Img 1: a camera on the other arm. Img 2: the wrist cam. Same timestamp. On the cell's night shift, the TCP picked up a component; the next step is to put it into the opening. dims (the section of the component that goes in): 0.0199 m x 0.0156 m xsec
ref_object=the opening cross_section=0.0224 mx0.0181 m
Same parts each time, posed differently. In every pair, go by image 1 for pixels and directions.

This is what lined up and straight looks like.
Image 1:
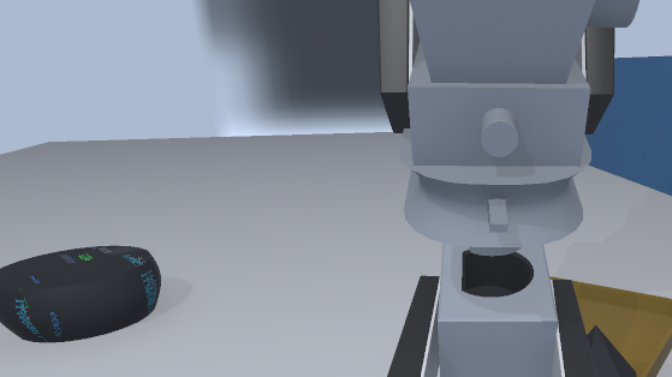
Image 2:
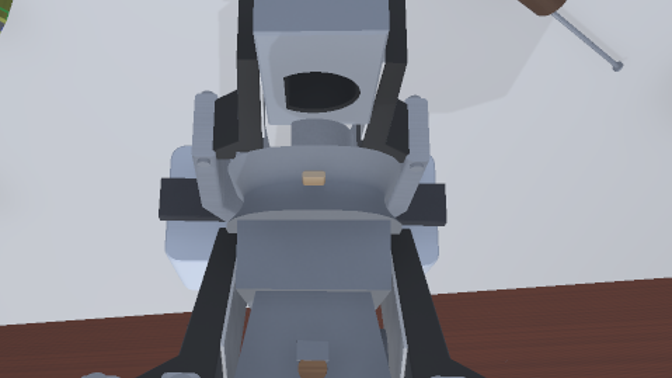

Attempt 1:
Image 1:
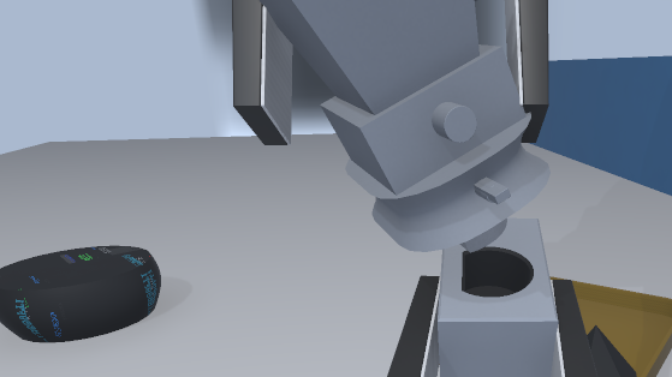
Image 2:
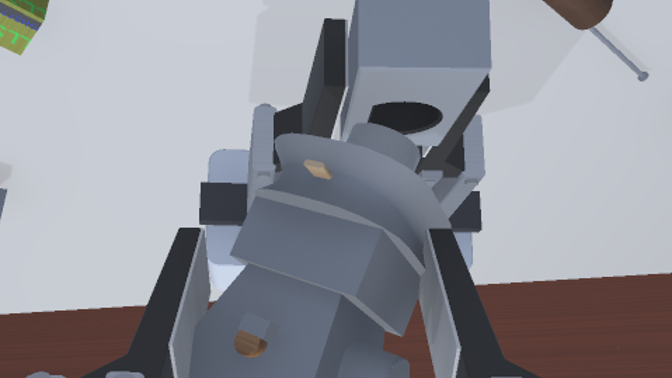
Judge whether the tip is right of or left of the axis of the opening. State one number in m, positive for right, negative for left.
-0.0045
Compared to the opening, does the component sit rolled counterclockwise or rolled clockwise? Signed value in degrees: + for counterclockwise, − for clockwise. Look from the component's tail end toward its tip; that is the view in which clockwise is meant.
28
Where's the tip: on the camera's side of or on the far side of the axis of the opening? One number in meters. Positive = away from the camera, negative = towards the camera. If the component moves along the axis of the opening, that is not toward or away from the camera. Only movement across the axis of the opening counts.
0.0058
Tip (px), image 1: (474, 232)

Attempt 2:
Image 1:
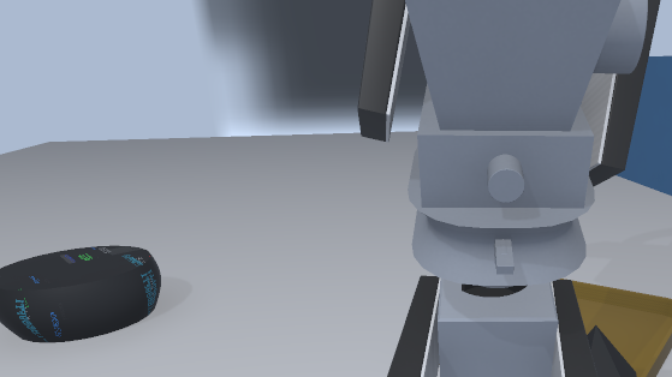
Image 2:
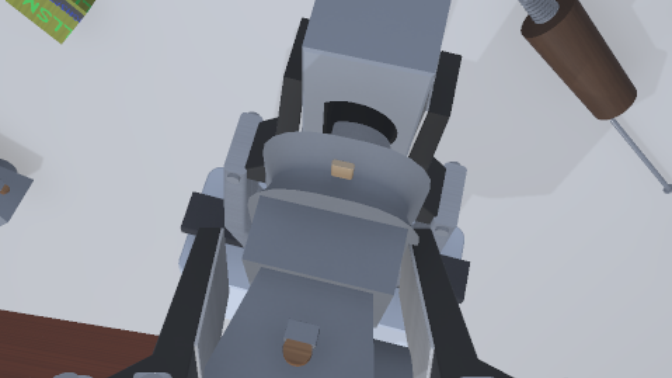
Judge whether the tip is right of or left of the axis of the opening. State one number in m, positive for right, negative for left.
0.0016
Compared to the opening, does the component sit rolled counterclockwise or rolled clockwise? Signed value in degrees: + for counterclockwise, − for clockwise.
0
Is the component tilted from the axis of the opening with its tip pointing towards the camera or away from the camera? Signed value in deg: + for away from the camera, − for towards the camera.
0
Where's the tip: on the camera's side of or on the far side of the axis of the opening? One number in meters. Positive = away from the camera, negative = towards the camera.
-0.0021
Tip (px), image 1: (496, 267)

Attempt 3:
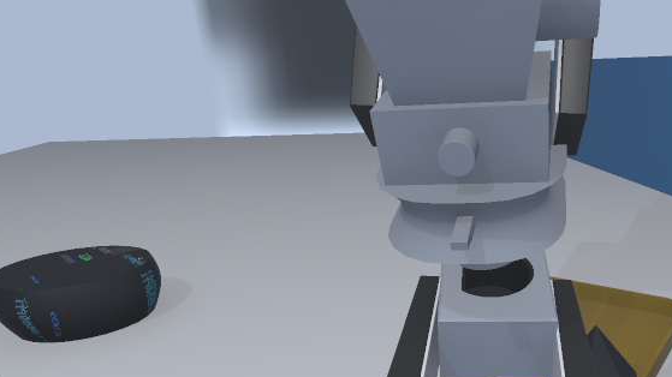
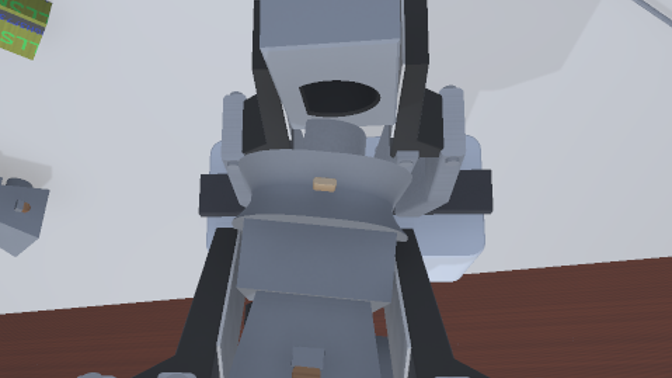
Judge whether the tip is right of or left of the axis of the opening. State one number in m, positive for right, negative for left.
-0.0014
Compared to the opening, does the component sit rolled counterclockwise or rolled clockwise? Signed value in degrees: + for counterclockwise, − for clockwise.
-7
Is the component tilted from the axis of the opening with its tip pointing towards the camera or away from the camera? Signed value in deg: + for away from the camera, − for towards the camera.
0
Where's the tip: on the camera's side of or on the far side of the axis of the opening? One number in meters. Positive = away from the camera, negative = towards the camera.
-0.0016
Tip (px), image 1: (485, 249)
